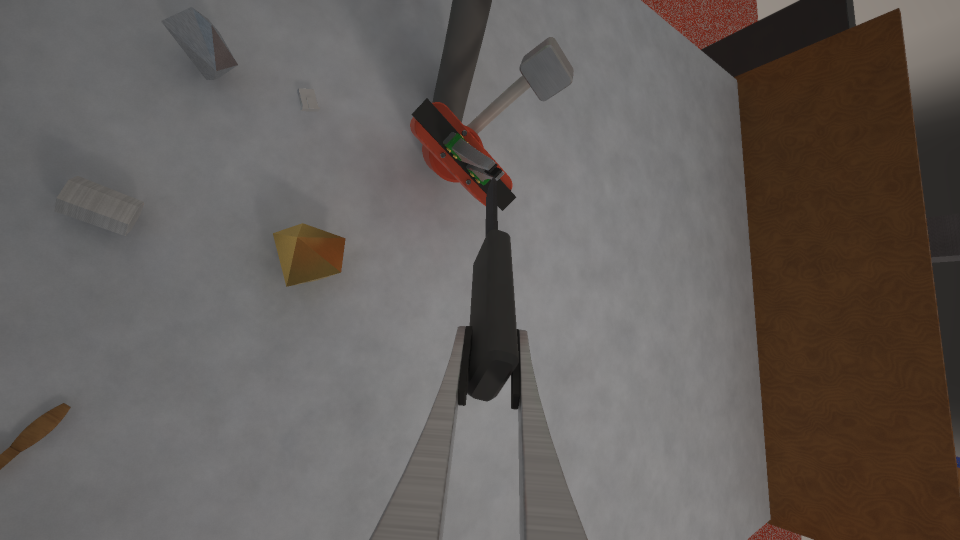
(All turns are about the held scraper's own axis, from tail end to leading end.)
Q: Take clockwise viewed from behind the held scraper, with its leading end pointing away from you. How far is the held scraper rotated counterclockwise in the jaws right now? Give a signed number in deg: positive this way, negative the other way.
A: -19.2
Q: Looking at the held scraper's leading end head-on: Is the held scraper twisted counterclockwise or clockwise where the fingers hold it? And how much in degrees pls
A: Counterclockwise, 19.2°
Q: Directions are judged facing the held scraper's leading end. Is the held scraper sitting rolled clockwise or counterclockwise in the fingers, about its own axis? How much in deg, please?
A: Counterclockwise, 19.2°
